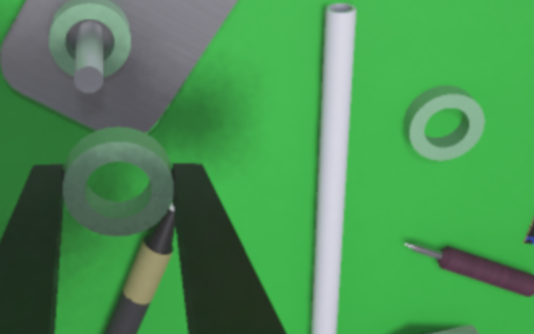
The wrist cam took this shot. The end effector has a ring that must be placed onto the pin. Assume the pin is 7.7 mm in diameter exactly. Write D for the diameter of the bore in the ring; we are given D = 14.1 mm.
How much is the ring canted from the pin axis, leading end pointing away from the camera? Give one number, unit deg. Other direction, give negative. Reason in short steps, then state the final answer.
If it were straight, the ring would be seen about 31° from end-on
It's seen about 31° from end-on
Its tail end leans 31 - 31 = 0°
Answer: 0
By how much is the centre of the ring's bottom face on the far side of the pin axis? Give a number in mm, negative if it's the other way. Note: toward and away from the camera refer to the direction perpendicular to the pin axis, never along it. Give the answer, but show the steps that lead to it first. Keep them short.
Leading end at (117,174), pin at (88,79)
Gap along the axis ≈ 47.0 mm
Pushed straight on, it lands at (115,82)
Its miss has a component of 3.0 px away from the camera
Scale that way ≈ 3.48 px/mm
Offset = 3.0 / 3.48 = 0.9 mm
Answer: 0.9
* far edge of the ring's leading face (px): (117,219)
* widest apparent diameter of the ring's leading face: 107 px
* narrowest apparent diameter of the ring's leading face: 92 px
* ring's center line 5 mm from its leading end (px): (118,186)
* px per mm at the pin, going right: 3.8
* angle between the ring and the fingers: 0°
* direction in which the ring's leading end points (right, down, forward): [-0.03, -0.49, 0.87]
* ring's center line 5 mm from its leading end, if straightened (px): (118,186)
